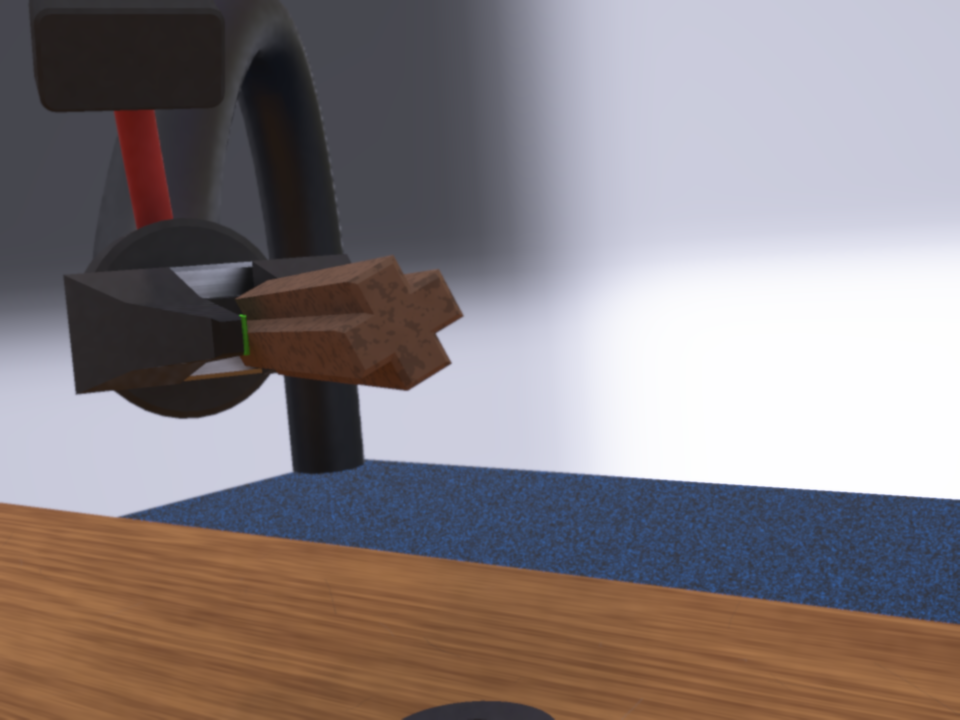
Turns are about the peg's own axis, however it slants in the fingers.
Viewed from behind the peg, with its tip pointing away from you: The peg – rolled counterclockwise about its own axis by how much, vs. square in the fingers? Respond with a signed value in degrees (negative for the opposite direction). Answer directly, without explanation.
-24

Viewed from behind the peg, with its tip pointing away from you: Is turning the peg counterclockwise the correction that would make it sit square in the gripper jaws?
Yes

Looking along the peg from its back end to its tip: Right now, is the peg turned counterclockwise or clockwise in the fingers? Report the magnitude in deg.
24° clockwise
